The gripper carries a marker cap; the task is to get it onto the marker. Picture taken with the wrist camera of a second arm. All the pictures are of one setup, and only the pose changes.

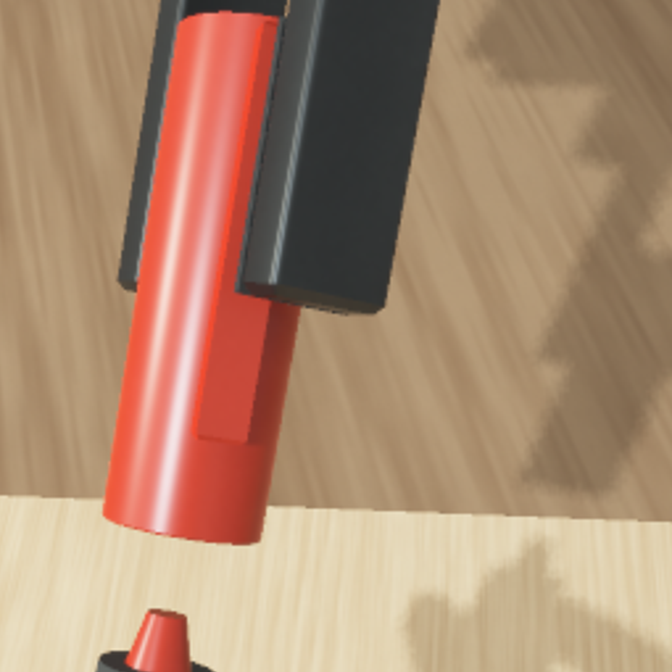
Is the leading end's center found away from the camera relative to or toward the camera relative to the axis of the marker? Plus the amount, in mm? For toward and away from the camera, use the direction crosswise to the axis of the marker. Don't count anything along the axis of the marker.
0 mm
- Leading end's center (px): (181, 529)
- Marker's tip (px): (167, 613)
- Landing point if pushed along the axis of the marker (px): (167, 613)

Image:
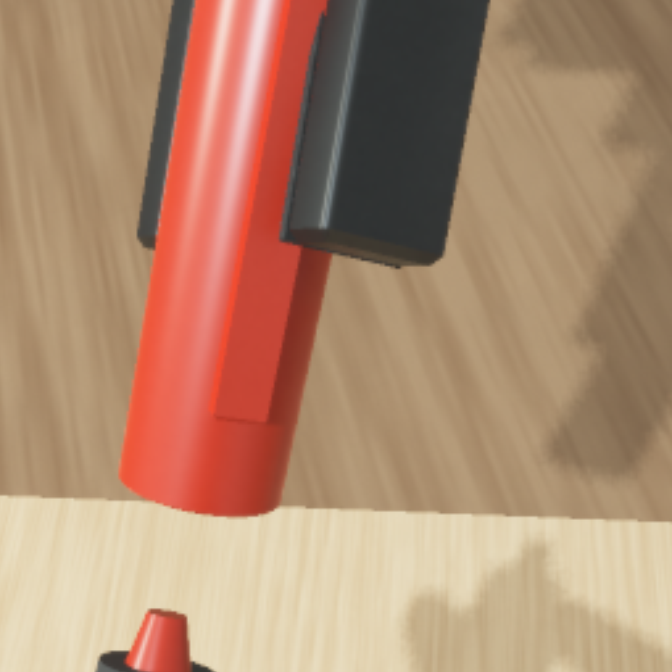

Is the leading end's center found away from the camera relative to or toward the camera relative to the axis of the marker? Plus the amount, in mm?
Toward, 2 mm
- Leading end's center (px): (199, 489)
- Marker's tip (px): (167, 613)
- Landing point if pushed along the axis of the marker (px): (177, 619)

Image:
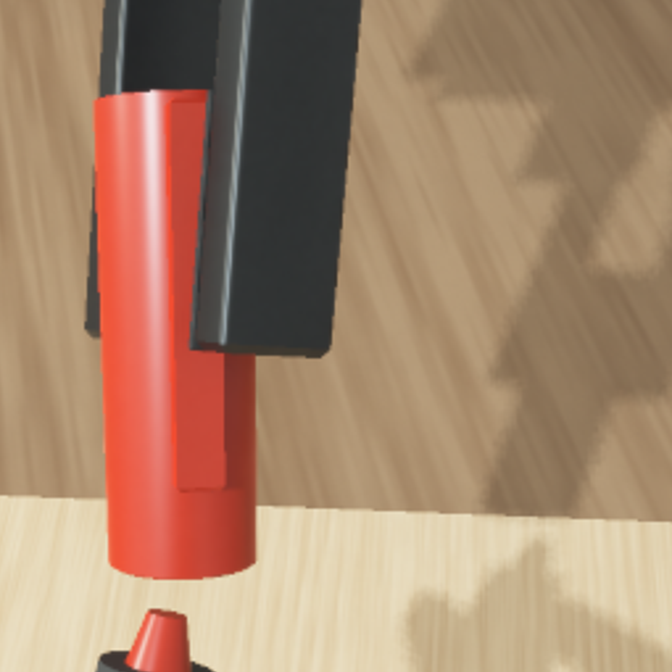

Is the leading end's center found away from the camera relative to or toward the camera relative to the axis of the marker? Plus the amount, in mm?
Away, 11 mm
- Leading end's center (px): (182, 561)
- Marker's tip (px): (167, 613)
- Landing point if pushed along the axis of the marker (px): (176, 597)

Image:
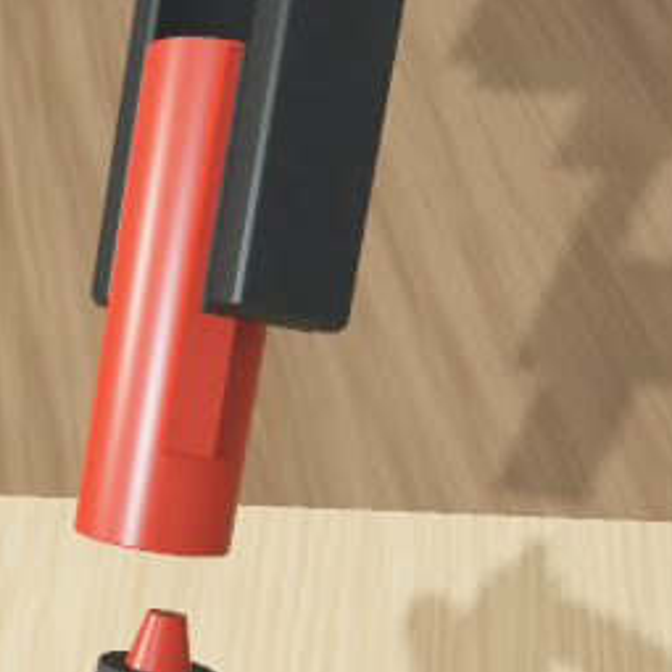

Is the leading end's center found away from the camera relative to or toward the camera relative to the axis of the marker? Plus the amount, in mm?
Away, 2 mm
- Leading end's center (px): (151, 541)
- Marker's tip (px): (167, 613)
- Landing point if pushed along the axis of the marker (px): (141, 605)

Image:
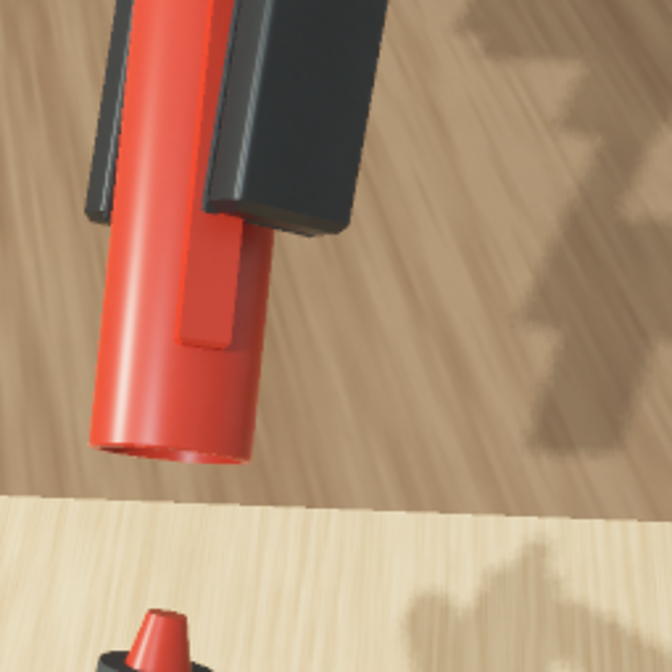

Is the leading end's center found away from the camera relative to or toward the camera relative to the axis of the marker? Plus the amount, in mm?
Toward, 1 mm
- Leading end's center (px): (170, 455)
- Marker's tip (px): (167, 613)
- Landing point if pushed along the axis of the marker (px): (144, 612)

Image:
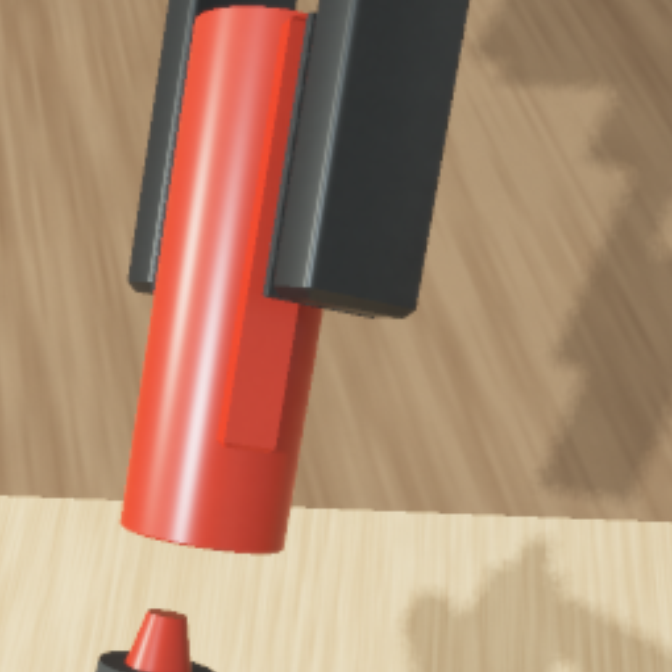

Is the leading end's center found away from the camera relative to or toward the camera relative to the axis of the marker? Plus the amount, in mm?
Toward, 3 mm
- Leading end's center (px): (201, 537)
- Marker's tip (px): (167, 613)
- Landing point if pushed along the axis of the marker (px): (187, 623)

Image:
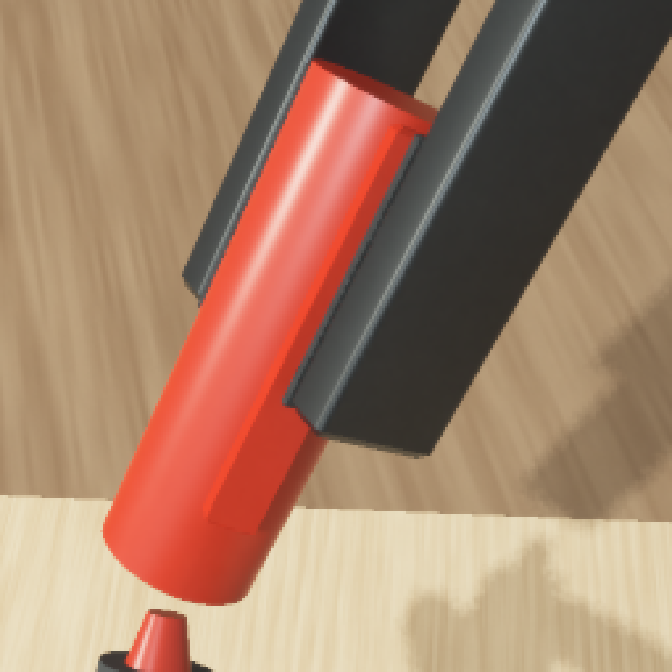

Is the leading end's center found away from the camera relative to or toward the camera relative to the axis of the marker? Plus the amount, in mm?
0 mm
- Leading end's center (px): (175, 557)
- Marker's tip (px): (167, 613)
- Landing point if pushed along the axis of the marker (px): (166, 613)

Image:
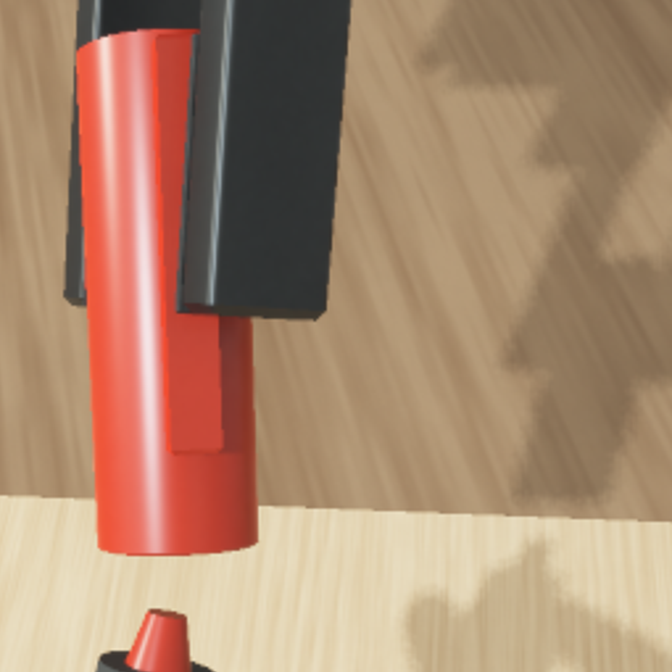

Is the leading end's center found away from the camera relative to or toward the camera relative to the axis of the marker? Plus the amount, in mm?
0 mm
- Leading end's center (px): (178, 545)
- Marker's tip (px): (167, 613)
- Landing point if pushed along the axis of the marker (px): (166, 614)
